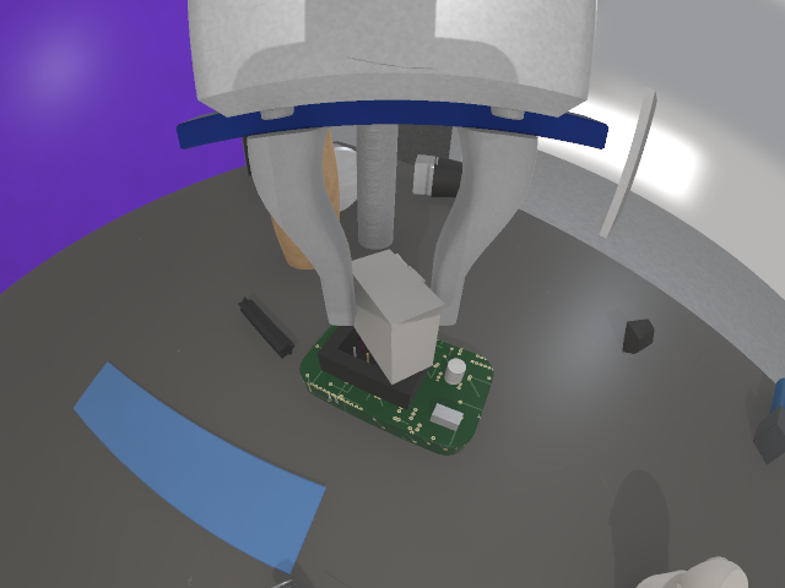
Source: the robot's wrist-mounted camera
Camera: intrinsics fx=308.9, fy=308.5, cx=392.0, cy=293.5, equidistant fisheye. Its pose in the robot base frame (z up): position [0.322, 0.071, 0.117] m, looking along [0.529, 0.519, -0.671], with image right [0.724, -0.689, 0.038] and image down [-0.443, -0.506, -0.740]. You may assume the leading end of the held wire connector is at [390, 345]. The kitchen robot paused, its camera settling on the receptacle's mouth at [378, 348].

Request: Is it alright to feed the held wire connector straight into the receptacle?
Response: Not yet. Swing the held wire connector's upper end 2 degrees right, pivoting on its lower end. Twist it 35 degrees counterclockwise, as seen from its upper end. Move the held wire connector 4.5 mm left and 10.2 mm away from the camera. Then guide it straight in.
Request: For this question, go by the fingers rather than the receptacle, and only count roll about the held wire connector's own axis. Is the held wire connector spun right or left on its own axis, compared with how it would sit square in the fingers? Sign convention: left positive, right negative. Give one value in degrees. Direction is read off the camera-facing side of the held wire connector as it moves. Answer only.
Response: -29
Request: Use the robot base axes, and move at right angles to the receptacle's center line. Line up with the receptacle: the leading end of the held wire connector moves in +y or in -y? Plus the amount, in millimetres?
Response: 10.4 mm +y
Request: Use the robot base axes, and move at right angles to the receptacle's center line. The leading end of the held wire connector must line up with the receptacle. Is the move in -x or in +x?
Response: +x
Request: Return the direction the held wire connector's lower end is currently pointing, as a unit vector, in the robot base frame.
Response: [0.01, -0.04, -1.00]
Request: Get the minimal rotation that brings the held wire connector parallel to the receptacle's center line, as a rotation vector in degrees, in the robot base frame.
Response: [2, 1, 0]
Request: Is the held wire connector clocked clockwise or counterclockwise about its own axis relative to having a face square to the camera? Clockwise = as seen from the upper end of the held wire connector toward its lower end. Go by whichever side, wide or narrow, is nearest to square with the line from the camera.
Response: Counterclockwise
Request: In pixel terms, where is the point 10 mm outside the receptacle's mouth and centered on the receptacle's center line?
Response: [378, 331]
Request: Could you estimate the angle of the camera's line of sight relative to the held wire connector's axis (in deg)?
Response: 39
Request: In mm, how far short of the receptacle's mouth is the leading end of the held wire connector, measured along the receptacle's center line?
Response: 15.0 mm
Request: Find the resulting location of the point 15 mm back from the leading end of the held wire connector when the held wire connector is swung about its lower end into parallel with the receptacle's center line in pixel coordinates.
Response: [392, 313]
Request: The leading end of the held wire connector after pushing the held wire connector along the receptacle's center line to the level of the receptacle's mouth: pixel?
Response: [389, 370]
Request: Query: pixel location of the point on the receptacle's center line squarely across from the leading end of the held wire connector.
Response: [378, 322]
